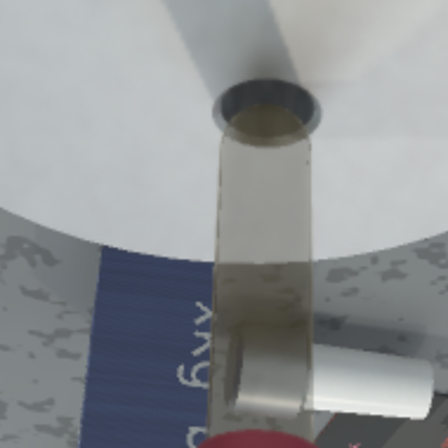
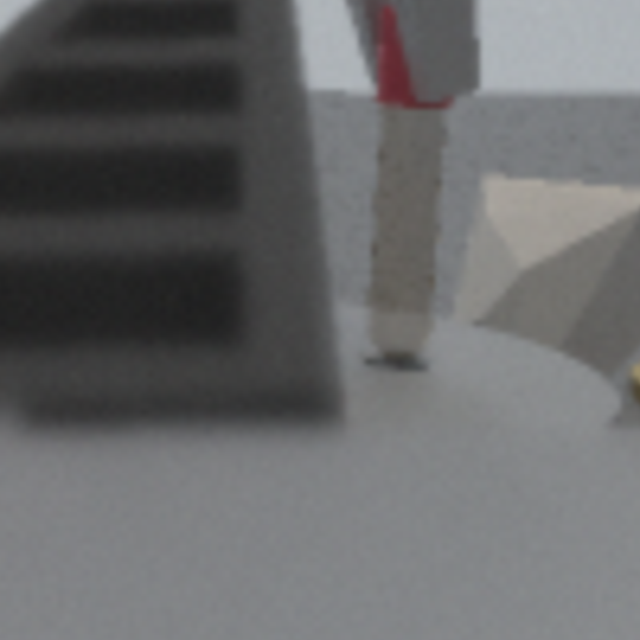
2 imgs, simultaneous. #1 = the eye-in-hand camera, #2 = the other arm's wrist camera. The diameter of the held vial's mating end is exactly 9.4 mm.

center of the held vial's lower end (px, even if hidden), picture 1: x=266, y=115
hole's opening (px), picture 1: x=266, y=114
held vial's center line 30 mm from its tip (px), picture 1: x=260, y=370
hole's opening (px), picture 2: x=396, y=359
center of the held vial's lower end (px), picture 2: x=396, y=359
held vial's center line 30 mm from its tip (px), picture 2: x=410, y=160
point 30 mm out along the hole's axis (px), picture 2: x=410, y=161
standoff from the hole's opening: 0.02 cm
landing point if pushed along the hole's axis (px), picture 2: x=396, y=360
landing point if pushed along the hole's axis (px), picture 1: x=266, y=114
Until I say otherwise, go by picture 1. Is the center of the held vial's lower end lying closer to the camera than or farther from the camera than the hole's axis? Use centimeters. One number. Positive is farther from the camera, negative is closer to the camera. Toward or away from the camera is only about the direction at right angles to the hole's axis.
0.00
